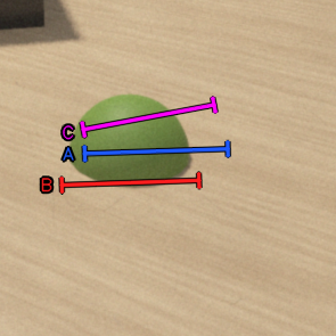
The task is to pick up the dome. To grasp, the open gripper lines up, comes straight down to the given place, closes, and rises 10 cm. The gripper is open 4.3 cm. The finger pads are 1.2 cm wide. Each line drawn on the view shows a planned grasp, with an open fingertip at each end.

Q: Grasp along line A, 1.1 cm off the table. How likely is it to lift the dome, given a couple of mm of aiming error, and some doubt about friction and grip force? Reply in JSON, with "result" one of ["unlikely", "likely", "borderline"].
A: {"result": "unlikely"}
